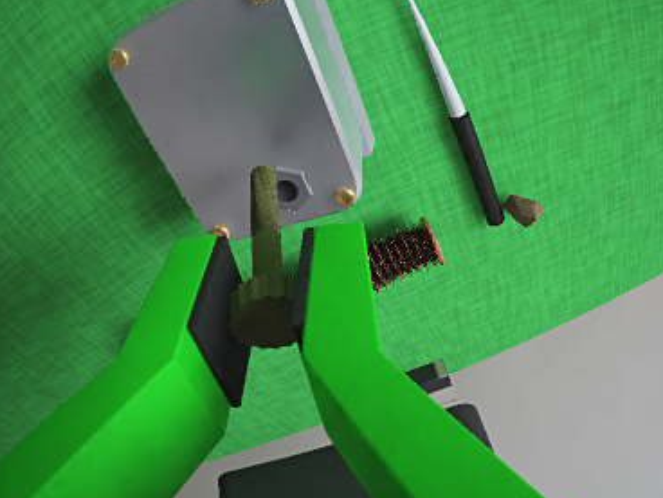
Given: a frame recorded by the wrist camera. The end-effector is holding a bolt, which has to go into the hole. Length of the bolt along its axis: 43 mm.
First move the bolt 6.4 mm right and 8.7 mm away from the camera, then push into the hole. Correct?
Not yet. Swing the bolt's tail end 11° left, pivoting on its tip. Then make that move, and push it straight in.
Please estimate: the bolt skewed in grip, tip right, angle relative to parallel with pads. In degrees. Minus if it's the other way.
-10
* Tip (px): [263, 175]
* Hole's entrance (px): [285, 191]
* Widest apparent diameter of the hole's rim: 26 px
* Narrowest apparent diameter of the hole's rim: 22 px
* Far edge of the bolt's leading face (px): [260, 185]
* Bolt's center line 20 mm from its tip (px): [265, 231]
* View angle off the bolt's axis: 34°
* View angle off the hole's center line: 33°
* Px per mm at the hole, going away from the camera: 3.2
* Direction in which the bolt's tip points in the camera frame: [-0.18, -0.73, 0.66]
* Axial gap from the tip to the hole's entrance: 8.8 mm
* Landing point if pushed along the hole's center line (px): [269, 157]
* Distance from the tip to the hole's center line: 10.8 mm
